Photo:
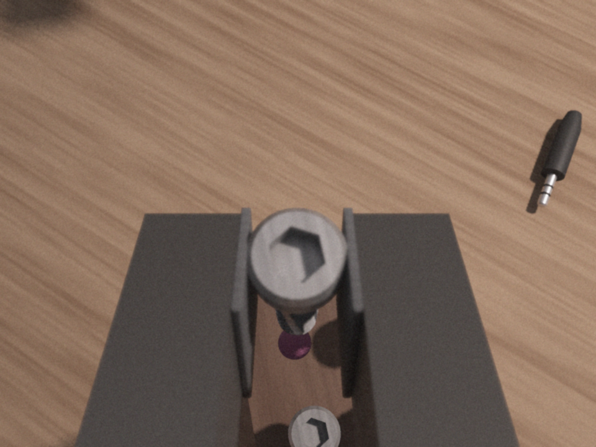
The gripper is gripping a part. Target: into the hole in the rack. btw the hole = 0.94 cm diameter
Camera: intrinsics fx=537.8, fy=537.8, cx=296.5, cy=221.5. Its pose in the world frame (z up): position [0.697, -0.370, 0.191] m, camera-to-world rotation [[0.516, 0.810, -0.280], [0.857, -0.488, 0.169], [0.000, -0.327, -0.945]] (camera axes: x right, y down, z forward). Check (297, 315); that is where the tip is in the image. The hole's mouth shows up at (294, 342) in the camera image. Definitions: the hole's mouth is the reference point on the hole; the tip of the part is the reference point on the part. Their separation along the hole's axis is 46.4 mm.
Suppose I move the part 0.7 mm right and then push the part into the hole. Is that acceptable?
Not yet. That move goes the wrong way. Move the part 0.7 mm left. Then push it straight in.
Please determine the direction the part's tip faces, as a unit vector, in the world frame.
[0.00, 0.00, -1.00]
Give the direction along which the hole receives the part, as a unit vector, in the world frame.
[0.00, 0.00, -1.00]
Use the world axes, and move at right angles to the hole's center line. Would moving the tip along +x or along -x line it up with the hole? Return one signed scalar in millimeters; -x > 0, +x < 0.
0.3
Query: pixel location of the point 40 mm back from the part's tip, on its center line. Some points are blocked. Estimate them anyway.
(296, 264)
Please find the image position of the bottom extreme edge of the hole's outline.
(294, 359)
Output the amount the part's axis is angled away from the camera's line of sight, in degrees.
9 deg
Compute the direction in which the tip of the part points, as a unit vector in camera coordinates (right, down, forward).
[0.00, 0.33, 0.95]
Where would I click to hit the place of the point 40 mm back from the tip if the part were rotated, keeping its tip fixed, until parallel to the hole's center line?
(296, 264)
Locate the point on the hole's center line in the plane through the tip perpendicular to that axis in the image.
(293, 315)
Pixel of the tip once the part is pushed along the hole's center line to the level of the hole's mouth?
(297, 342)
